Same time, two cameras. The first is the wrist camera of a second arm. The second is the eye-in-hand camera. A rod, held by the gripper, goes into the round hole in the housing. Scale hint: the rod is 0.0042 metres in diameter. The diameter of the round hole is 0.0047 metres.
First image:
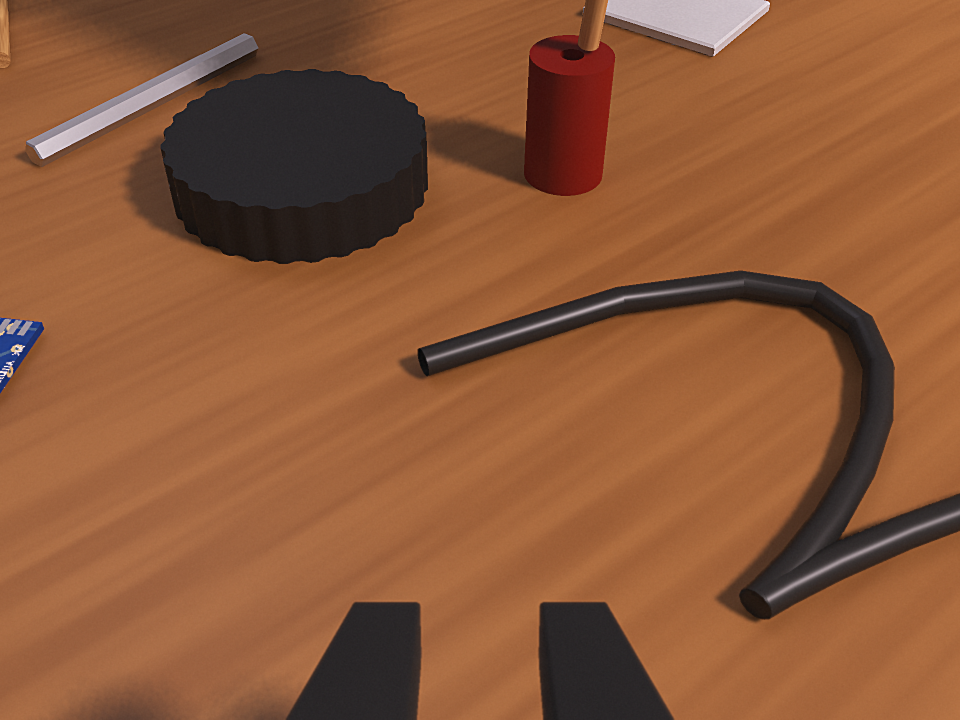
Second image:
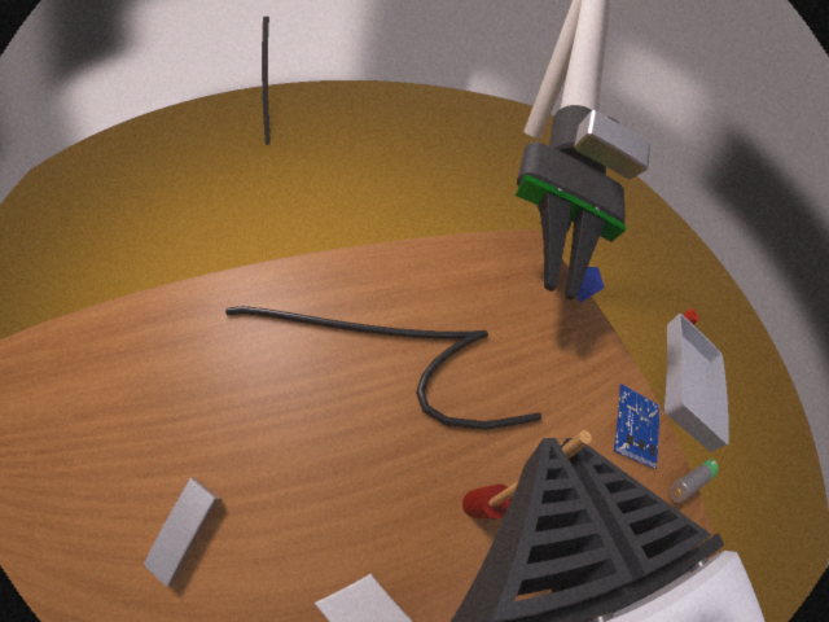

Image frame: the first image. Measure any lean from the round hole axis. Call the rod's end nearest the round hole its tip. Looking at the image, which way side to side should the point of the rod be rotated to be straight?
Right

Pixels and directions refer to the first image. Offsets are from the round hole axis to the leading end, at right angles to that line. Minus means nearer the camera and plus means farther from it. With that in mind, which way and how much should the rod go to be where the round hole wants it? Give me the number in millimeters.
-2 mm

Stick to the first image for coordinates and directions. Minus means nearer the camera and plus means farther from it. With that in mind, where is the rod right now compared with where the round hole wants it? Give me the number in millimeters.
+2 mm

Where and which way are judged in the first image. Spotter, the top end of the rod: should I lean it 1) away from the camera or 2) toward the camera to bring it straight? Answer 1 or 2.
1

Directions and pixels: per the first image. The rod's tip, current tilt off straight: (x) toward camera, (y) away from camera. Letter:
y

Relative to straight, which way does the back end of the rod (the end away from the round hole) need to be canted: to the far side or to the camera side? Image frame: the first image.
Far side

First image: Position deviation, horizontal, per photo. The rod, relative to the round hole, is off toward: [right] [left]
Right

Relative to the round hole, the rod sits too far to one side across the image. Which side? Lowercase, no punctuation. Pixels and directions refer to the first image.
right

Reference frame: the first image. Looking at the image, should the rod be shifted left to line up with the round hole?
Yes
